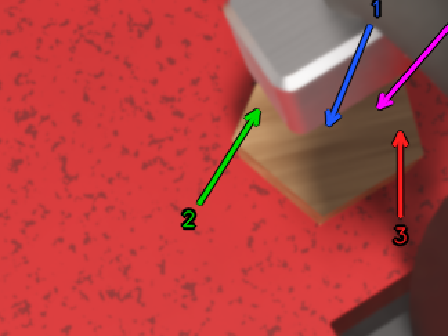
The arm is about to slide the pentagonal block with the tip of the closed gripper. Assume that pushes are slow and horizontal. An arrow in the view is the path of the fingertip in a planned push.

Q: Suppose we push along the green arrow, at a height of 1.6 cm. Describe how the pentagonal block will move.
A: It slides, and turns clockwise by about 30° (seen from above).
